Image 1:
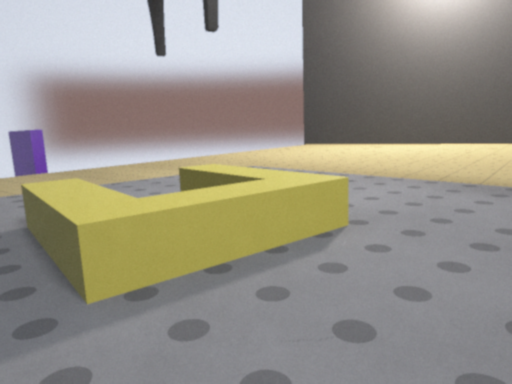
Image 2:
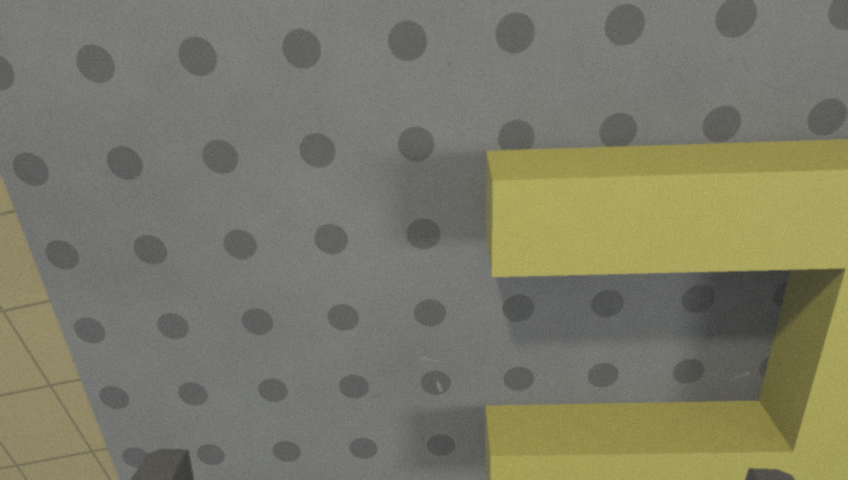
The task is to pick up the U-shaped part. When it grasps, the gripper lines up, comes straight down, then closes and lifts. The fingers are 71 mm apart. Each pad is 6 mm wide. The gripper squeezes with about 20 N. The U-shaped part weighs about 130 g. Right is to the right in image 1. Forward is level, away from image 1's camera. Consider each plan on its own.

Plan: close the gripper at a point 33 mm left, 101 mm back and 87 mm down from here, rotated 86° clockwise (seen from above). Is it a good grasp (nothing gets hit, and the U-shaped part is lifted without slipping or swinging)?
Yes.

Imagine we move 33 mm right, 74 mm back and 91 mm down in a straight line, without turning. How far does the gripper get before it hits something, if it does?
About 100 mm

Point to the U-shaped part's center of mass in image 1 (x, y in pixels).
[186, 206]

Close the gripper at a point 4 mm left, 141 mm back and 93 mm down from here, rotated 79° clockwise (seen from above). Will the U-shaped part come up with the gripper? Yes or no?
No

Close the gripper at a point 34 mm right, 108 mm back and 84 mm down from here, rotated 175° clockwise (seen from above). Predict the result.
It's held firmly, and lifts cleanly.

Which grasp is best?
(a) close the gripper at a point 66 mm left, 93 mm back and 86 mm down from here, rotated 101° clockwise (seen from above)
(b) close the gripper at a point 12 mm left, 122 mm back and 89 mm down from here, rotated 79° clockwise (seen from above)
(b)

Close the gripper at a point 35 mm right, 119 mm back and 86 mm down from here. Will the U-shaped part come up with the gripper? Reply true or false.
true

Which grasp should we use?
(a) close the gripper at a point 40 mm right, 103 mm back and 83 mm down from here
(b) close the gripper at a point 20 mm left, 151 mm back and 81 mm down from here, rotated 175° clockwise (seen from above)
(a)

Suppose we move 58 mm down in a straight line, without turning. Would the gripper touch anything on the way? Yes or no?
No
